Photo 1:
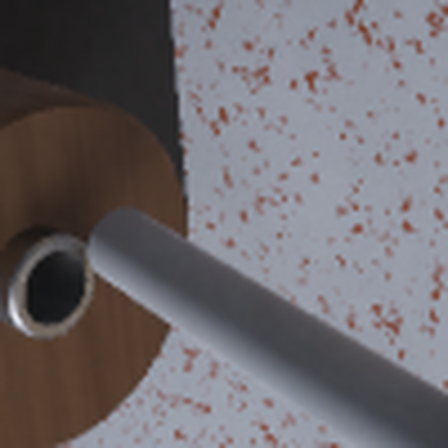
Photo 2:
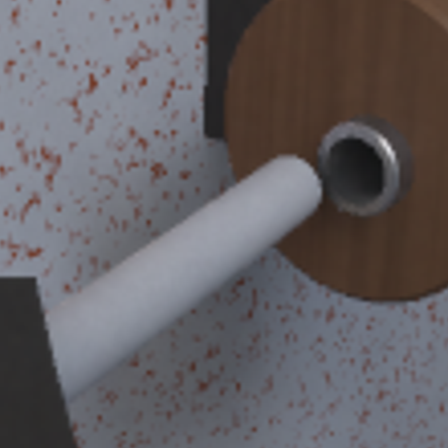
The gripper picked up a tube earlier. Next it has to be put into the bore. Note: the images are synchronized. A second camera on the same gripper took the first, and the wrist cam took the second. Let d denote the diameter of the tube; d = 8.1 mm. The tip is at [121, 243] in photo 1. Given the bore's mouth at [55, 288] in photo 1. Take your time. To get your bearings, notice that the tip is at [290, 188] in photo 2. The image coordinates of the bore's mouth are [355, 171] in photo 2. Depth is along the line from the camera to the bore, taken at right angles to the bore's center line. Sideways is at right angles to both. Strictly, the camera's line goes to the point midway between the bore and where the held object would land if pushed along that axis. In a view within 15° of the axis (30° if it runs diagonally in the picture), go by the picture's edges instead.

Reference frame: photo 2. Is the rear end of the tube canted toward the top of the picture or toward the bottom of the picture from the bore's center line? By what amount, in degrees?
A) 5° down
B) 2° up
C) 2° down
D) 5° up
A

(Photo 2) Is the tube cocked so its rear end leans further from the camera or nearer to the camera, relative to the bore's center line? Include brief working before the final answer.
If it were straight, the tube would be seen about 39° from end-on
It's seen about 31° from end-on
Its rear end leans 39 - 31 = 8° nearer to the camera, so its tip points further from the camera
Answer: nearer

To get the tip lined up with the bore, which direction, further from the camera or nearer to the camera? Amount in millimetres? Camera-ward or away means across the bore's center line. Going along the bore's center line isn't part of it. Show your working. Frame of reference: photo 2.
Photo 2: tip at [290, 188], bore at [355, 171]
Photo 1: tip at [121, 243], bore at [55, 288]
Let g be the gap along the axis, d the offset away from photo 2's camera, and s the offset downward in photo 2
s ≈ -1.7 mm
In photo 2 it looks 7.8 mm out along the axis: 0.59 g + 0.81 d + 0.01 s = 7.8
In photo 1 it looks -7.3 mm across the axis (down is positive): -0.97 d - 0.23 s = -7.3
Solving: g = 2.4 mm, d = 7.9 mm
Answer: nearer, 7.9 mm
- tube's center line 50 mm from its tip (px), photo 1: [423, 435]
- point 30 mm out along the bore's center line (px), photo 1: [251, 379]
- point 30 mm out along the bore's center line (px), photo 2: [199, 251]
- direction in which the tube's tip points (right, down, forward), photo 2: [0.61, -0.22, 0.76]
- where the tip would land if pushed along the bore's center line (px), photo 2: [301, 182]
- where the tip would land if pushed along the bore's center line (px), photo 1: [106, 237]
